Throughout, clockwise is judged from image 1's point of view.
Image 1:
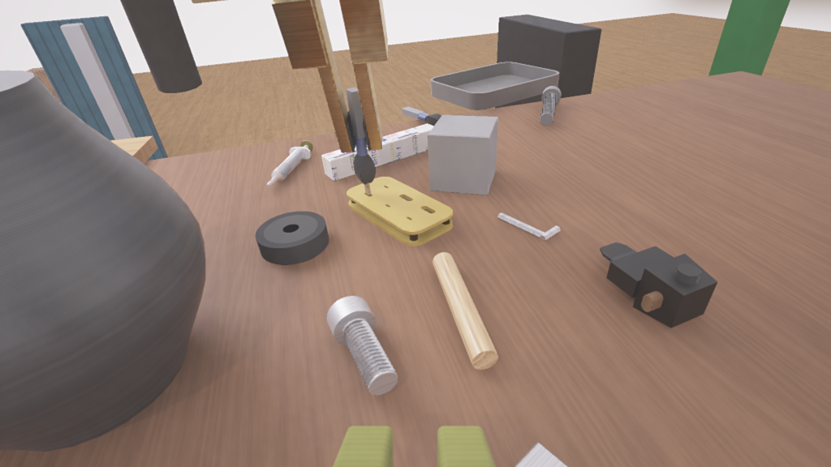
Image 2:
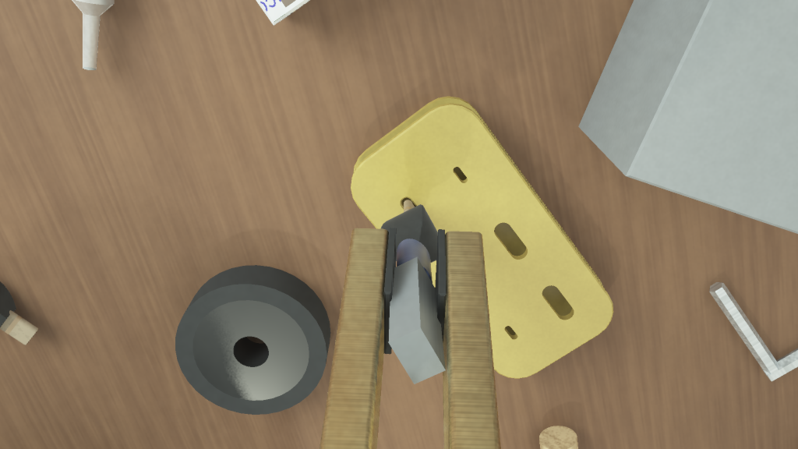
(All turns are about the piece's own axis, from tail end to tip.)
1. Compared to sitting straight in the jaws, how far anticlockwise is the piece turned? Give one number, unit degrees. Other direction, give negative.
+29
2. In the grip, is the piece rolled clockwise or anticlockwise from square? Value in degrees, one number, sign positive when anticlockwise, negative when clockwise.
+29
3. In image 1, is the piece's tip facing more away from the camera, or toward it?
Away
